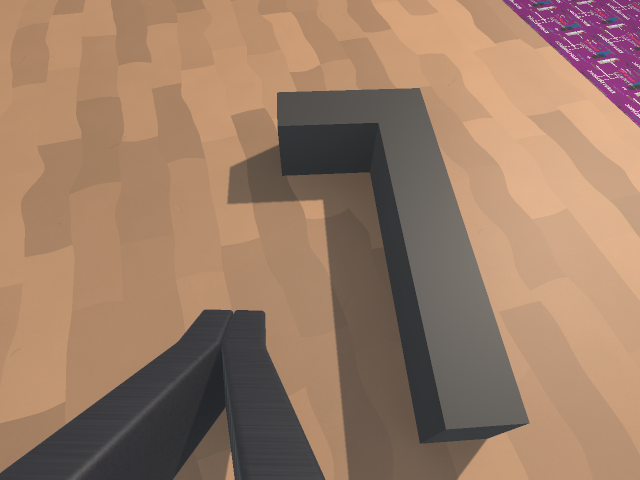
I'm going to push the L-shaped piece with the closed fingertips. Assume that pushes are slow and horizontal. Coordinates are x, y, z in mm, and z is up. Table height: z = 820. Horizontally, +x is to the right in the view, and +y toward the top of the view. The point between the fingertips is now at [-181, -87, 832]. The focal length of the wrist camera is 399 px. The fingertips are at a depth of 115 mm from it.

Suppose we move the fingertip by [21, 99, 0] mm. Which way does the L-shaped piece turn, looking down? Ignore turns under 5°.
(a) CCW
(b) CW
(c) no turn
b
